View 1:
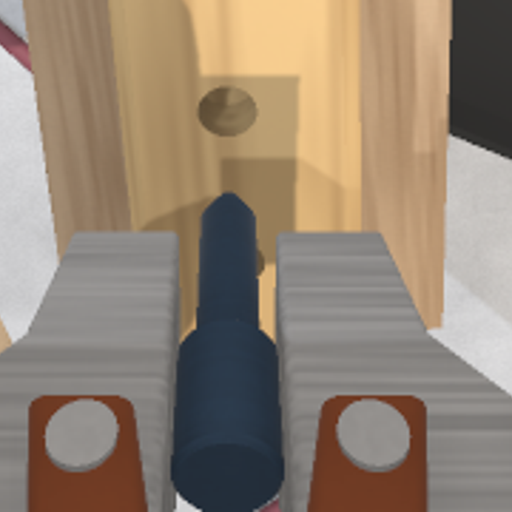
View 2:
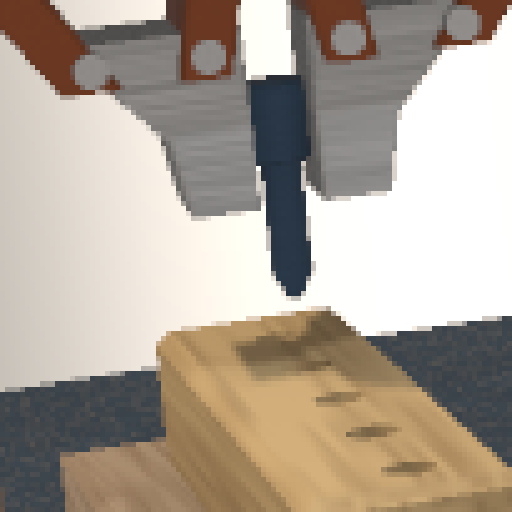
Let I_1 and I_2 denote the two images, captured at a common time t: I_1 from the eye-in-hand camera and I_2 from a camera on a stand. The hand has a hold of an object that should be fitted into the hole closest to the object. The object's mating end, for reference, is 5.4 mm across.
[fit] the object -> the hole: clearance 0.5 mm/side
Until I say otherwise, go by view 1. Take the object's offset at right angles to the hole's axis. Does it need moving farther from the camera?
No.
